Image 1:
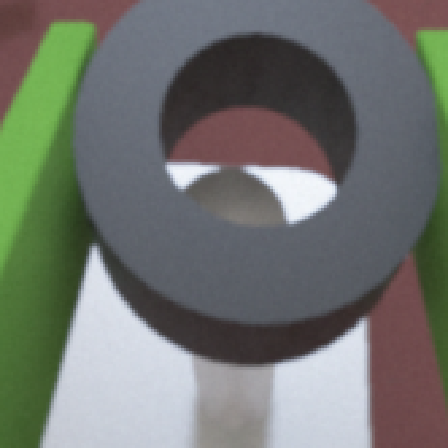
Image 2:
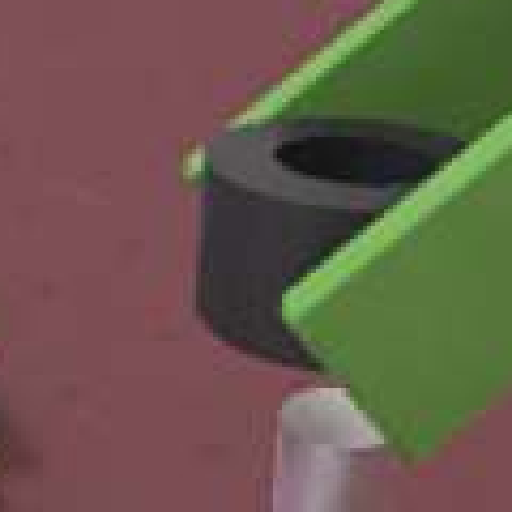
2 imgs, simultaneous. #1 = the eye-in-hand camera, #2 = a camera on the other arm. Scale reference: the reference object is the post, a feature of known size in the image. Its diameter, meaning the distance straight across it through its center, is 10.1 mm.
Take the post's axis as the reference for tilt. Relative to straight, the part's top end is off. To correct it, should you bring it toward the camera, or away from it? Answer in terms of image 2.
toward
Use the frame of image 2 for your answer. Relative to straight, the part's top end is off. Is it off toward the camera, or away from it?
away
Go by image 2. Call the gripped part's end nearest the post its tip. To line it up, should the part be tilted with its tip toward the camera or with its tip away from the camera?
Tilt it 2.7° with its tip away from the camera.
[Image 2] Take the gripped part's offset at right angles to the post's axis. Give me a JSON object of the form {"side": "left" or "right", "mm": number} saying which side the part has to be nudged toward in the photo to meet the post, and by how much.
{"side": "right", "mm": 0.8}
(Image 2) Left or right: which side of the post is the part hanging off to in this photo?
left
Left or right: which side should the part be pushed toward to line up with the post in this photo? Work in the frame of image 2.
right
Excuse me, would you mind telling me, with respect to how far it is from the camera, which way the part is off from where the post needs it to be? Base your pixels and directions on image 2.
Too far from the camera
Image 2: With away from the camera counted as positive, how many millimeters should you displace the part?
-1.5 mm
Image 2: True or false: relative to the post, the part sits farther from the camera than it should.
True
